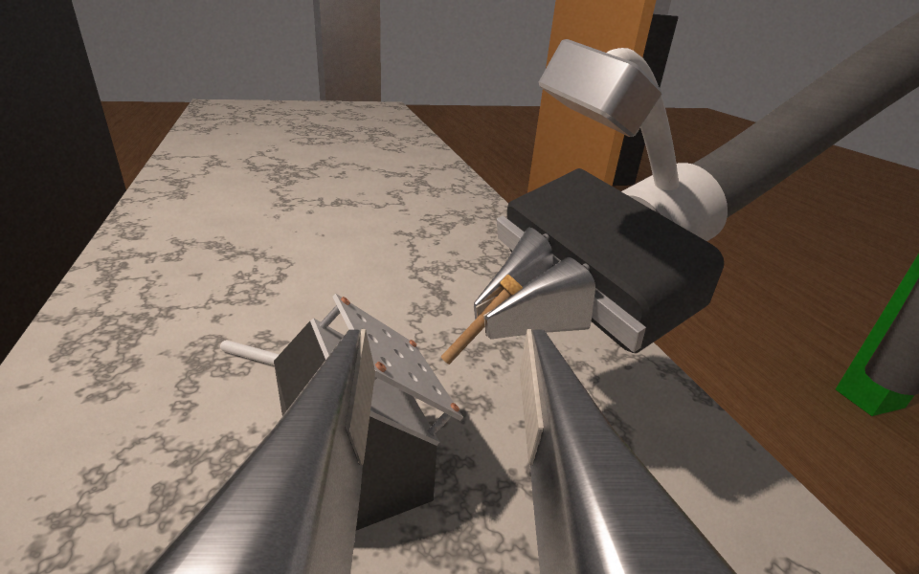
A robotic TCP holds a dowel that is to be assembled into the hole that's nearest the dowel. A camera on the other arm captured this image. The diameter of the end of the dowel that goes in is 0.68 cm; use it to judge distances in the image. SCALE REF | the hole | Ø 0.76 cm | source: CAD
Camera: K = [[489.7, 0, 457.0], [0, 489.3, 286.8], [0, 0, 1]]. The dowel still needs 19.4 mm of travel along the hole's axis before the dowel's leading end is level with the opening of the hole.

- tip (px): (445, 360)
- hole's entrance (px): (412, 376)
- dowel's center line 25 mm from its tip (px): (475, 328)
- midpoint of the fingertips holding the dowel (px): (481, 321)
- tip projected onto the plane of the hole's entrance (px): (422, 384)
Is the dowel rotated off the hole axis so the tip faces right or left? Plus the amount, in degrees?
0 deg
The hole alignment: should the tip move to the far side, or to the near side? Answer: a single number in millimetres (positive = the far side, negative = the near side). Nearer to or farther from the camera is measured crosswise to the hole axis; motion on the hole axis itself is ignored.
-1.7
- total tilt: 0 deg
